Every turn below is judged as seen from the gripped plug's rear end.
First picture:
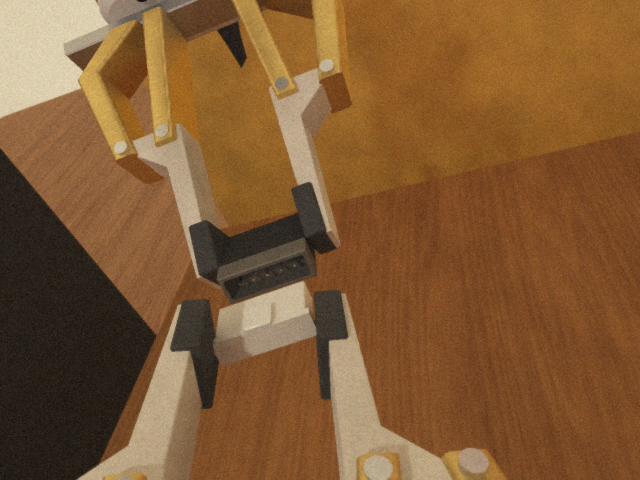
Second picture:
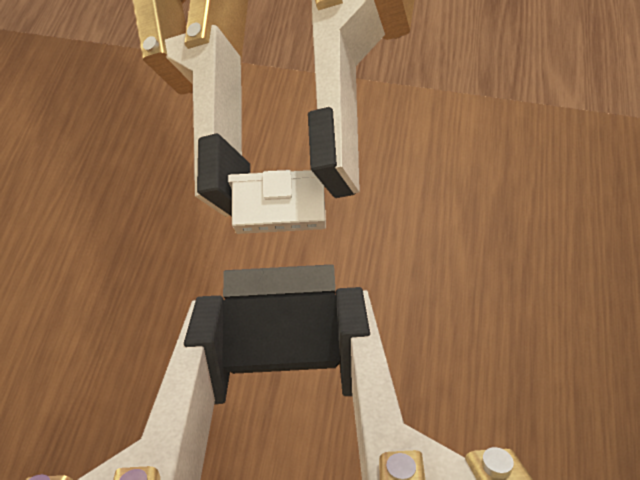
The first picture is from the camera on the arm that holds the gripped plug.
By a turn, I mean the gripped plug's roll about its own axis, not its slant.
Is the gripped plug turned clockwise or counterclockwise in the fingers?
Counterclockwise
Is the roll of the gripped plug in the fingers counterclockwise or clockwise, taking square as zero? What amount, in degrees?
Counterclockwise, 18°
